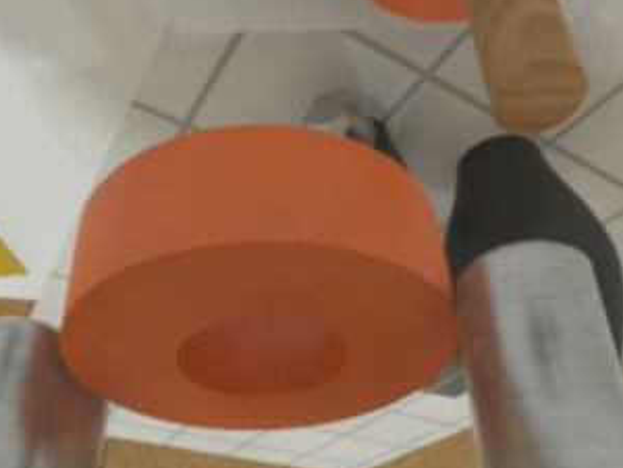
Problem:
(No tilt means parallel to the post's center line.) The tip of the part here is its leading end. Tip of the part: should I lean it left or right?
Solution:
Right.

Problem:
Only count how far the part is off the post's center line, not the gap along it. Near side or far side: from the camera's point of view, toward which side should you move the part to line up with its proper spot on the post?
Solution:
Near side

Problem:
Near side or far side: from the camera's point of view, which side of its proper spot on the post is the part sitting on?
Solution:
Far side

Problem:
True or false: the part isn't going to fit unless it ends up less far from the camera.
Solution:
True

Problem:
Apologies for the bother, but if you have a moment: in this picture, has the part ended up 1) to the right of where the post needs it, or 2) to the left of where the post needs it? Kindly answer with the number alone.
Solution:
2

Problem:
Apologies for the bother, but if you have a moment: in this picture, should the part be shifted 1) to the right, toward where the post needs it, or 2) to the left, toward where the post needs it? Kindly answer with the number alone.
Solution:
1

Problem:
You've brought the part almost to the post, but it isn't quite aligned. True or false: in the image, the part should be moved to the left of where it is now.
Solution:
False
